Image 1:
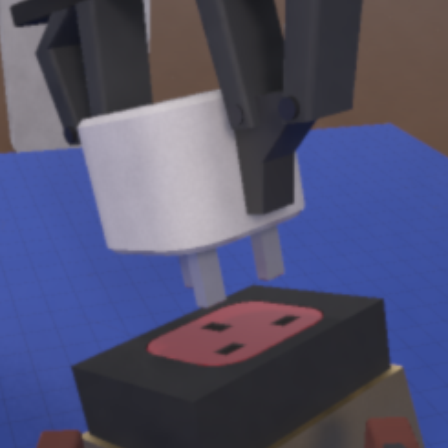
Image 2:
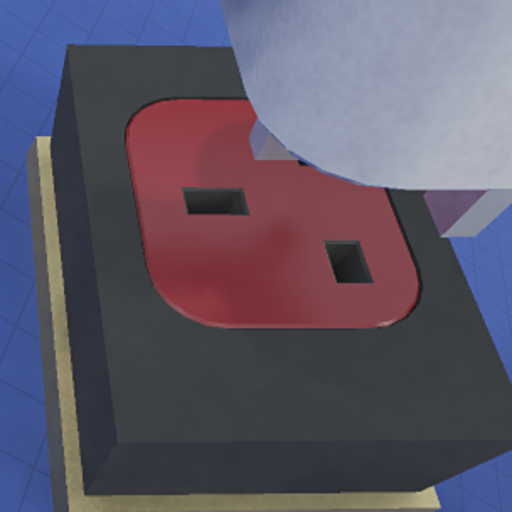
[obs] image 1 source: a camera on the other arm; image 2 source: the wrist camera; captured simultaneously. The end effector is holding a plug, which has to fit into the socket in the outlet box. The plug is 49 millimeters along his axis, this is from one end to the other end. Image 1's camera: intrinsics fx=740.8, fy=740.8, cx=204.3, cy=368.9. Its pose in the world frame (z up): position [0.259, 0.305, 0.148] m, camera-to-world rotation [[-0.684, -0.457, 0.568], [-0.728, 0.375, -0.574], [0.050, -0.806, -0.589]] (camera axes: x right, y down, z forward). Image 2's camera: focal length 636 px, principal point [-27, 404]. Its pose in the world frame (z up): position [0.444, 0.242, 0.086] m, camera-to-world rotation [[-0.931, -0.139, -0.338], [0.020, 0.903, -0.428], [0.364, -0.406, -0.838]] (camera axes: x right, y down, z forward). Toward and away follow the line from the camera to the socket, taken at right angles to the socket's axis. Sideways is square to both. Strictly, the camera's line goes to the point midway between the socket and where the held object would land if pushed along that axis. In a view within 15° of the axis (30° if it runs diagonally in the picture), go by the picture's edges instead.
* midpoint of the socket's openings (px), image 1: [234, 329]
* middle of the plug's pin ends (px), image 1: [218, 288]
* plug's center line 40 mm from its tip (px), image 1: [187, 134]
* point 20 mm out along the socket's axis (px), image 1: [221, 261]
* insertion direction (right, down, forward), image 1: [0.18, 0.91, 0.36]
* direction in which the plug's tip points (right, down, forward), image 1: [0.20, 0.92, 0.35]
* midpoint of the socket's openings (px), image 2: [265, 201]
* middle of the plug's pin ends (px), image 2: [341, 150]
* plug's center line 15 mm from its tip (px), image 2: [418, 37]
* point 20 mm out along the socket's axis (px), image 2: [339, 82]
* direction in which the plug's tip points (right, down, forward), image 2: [-0.01, 0.43, 0.90]
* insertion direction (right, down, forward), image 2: [-0.03, 0.43, 0.90]
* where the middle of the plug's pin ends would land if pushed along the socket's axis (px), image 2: [287, 227]
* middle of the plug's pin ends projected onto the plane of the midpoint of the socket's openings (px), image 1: [227, 337]

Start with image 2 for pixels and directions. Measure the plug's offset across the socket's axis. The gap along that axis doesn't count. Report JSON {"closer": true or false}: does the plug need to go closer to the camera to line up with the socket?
{"closer": false}

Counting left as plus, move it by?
4.7 mm

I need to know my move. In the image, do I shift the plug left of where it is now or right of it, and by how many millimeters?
Left of it, 4.7 mm

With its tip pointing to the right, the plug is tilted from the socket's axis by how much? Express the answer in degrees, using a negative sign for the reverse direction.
+1

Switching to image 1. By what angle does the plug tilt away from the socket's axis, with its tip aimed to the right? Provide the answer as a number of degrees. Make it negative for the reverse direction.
+1

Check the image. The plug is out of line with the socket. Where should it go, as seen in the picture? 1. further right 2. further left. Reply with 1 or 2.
1

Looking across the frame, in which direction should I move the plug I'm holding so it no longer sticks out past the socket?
To the right.
